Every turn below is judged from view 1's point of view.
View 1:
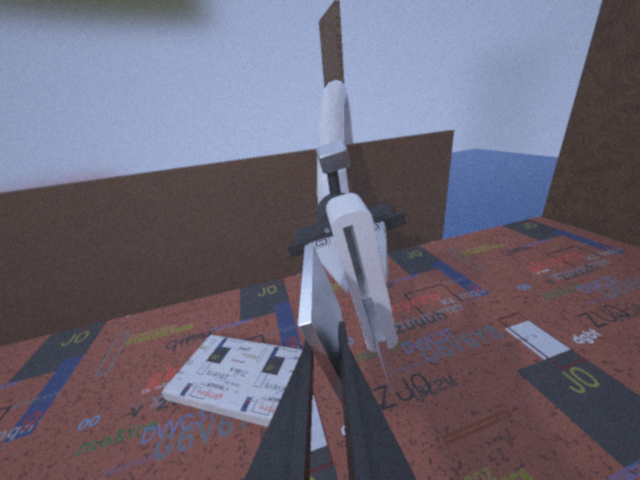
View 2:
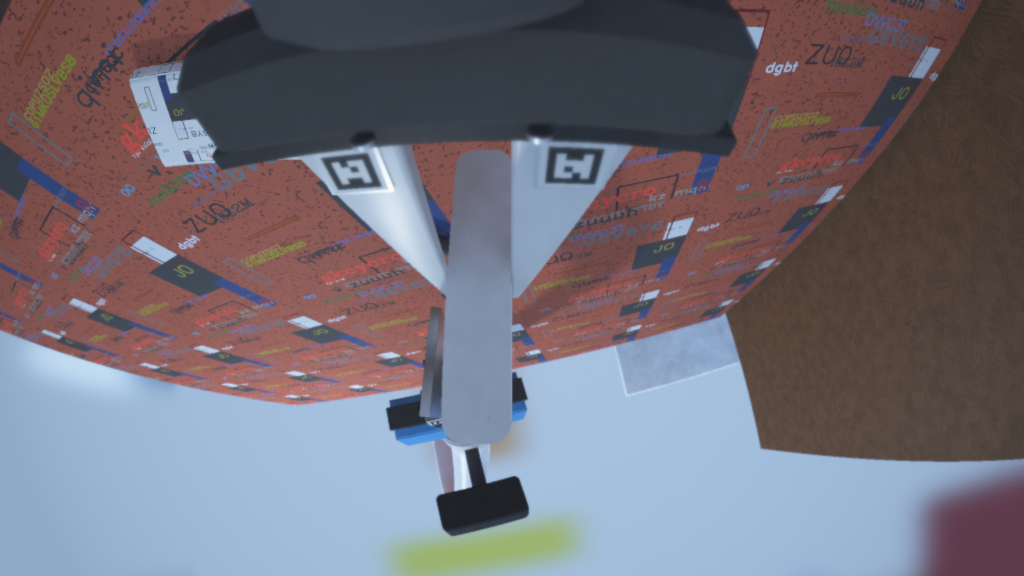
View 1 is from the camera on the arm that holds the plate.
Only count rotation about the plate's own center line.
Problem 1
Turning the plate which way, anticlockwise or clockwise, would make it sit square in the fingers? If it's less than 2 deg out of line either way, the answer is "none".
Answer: clockwise
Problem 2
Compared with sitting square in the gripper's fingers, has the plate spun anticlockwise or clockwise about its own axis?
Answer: anticlockwise
